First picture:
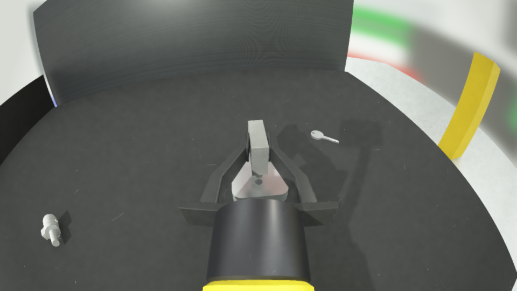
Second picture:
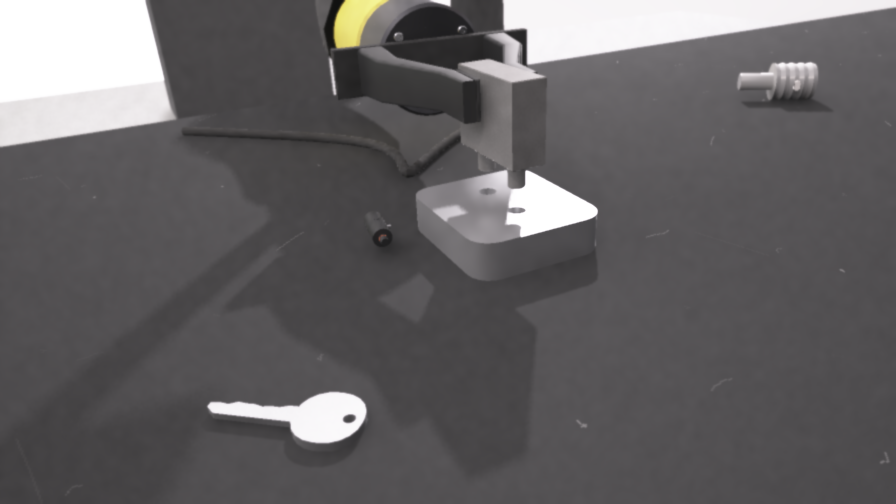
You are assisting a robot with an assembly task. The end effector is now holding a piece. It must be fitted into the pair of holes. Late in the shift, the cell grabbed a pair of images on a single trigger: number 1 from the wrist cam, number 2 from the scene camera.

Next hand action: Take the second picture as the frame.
It's lined up and straight, so guide it straight in.
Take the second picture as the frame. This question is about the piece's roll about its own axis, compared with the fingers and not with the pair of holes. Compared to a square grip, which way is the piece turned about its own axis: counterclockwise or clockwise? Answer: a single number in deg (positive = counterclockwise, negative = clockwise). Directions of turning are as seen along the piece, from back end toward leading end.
6
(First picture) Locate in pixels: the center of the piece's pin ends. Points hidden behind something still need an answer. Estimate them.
(257, 166)
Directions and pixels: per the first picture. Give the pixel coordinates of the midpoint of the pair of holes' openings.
(257, 173)
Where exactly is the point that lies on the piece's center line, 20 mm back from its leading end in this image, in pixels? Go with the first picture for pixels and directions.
(257, 153)
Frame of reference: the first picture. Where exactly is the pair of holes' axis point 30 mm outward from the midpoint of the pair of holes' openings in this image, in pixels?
(257, 153)
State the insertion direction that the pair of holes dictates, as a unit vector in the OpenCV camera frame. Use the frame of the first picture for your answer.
[0.00, 0.78, 0.63]
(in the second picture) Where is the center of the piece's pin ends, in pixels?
(501, 177)
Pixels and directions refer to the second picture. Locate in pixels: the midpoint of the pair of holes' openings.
(501, 200)
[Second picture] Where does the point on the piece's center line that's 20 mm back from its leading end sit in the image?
(500, 132)
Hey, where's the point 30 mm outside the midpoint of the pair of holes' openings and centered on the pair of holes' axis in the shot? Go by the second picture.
(500, 134)
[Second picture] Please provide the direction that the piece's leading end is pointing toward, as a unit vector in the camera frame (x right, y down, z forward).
[0.05, 0.89, 0.45]
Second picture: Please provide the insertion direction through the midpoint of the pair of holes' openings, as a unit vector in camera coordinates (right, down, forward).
[0.05, 0.89, 0.45]
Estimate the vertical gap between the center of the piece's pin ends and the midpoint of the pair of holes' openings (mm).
11
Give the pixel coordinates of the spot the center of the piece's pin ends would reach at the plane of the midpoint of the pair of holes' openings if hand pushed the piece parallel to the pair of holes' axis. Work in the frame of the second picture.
(501, 200)
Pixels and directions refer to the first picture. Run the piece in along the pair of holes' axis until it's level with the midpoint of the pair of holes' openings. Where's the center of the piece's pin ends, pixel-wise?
(257, 173)
